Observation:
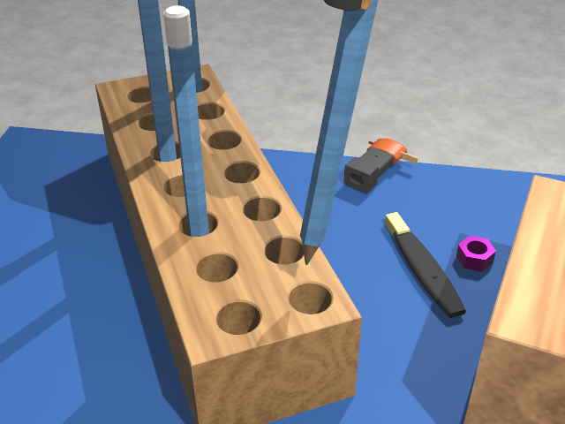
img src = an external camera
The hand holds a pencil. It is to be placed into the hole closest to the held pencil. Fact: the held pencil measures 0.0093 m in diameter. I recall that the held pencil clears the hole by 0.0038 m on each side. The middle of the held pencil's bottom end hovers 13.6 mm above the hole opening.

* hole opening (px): [310, 297]
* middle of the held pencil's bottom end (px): [306, 264]
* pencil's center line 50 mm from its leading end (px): [328, 159]
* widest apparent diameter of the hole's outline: 43 px
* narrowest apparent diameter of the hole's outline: 31 px
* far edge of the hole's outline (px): [310, 282]
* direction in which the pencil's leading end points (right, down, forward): [-0.13, 0.76, 0.64]
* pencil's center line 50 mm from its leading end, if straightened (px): [308, 157]
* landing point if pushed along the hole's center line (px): [306, 289]
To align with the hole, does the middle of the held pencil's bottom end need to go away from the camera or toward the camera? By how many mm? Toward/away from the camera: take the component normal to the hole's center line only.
toward, 4.3 mm
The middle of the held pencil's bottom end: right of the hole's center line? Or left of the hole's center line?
left
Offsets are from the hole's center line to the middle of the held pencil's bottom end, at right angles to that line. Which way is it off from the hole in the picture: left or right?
Left
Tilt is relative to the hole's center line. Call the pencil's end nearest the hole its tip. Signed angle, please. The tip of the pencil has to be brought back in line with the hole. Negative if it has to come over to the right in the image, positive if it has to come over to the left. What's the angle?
-8°
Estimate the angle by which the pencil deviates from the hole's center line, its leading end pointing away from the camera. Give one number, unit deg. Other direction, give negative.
1
